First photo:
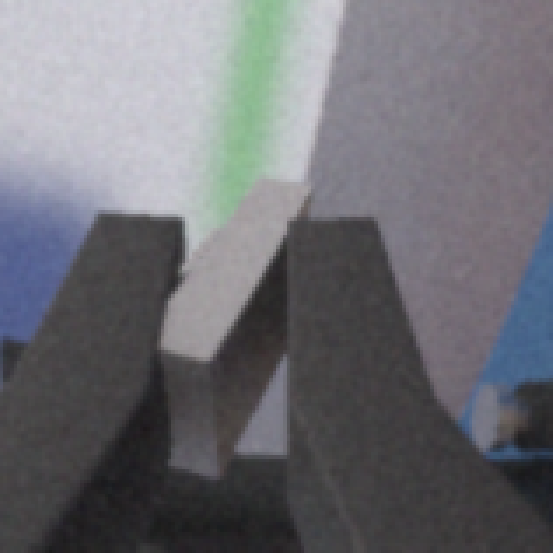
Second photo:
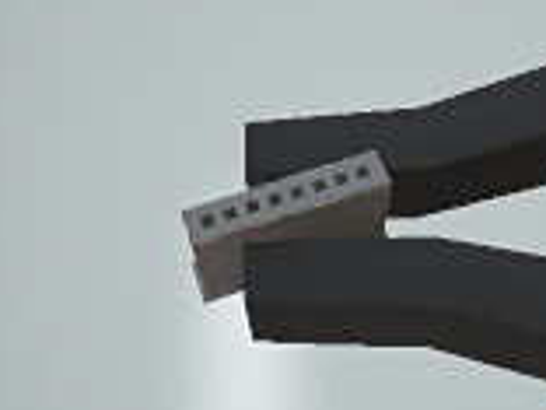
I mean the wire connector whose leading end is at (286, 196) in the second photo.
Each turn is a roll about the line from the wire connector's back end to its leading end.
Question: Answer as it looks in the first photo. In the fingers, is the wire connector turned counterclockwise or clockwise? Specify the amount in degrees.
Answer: 18° clockwise
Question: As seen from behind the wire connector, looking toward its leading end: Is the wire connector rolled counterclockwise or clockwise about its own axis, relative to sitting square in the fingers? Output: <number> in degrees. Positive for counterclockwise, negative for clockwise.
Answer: -18
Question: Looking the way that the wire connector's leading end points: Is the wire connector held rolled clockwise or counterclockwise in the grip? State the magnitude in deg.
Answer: 18° clockwise
